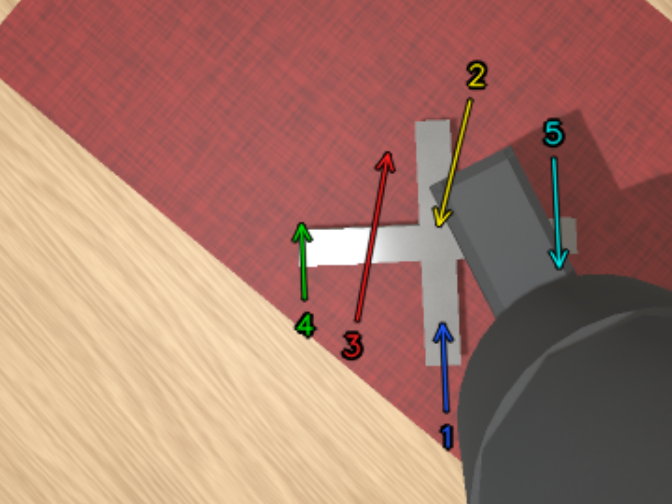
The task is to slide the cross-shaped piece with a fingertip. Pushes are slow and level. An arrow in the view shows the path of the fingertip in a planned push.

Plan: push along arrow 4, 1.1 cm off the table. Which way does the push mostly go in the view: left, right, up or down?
up

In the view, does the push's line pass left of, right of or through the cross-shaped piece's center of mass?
Left of it

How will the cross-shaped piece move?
It slides, and turns clockwise by about 15° (seen from above).
